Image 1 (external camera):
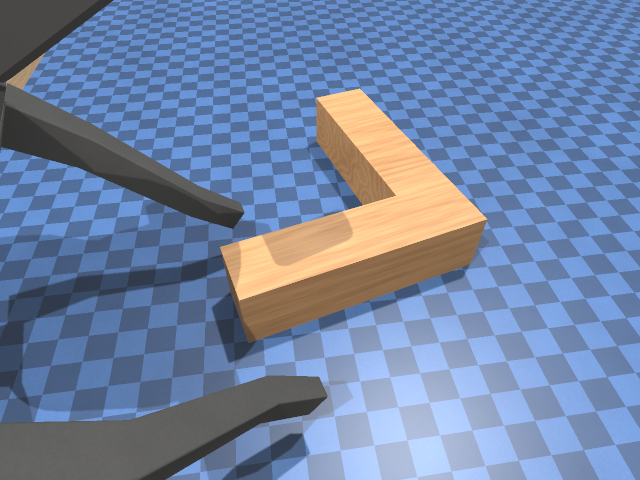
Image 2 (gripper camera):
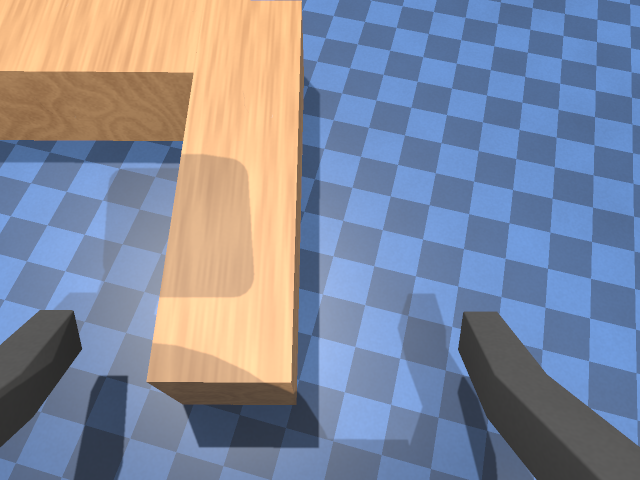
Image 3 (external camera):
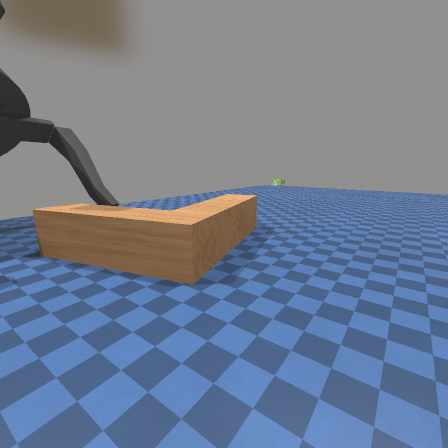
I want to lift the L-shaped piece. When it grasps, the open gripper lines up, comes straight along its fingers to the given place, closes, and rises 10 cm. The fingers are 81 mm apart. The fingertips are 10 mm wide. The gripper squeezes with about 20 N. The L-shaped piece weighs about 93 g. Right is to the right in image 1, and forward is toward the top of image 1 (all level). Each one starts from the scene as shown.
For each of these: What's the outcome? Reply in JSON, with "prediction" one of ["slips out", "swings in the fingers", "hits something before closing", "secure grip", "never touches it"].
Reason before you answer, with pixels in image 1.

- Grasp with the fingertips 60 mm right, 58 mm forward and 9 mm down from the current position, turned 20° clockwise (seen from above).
Open fingertips: (391, 154) and (424, 270)
Their height above the table: 13 mm
Way in: a finger hits the L-shaped piece at (343, 123).
Answer: {"prediction": "hits something before closing"}

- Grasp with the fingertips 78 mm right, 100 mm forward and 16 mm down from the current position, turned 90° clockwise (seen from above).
Open fingertips: (361, 180) and (486, 146)
Their height above the table: 6 mm
Way in: a finger hits the L-shaped piece at (328, 113).
Answer: {"prediction": "hits something before closing"}

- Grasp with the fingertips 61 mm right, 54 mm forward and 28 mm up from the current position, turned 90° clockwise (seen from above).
Open fingertips: (331, 168) and (500, 123)
Their height above the table: 50 mm
Way in: clear.
Between the pads: nothing. They close 23 mm to the side of it.
Answer: {"prediction": "never touches it"}

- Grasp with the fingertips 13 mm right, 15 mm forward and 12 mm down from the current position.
Open fingertips: (274, 216) and (347, 359)
Their height above the table: 10 mm
Way in: clear.
The fingers overlap it by 35 mm from their tips.
Width at the pads: 26 mm
Once gripped, the pads press on it head-on.
Weight: about 93 g
Center of mass: (364, 205)
The pads can hold that.
Answer: {"prediction": "secure grip"}

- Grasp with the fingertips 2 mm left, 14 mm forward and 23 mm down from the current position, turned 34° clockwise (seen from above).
Open fingertips: (242, 382) and (293, 230)
Their height above the table: -1 mm
Way in: a finger hits the table at (281, 218).
Answer: {"prediction": "hits something before closing"}

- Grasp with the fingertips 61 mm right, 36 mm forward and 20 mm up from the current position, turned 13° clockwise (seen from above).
Open fingertips: (396, 130) and (467, 264)
Their height above the table: 42 mm
Way in: clear.
Between the pads: nothing. They close 13 mm to the side of it.
Answer: {"prediction": "never touches it"}
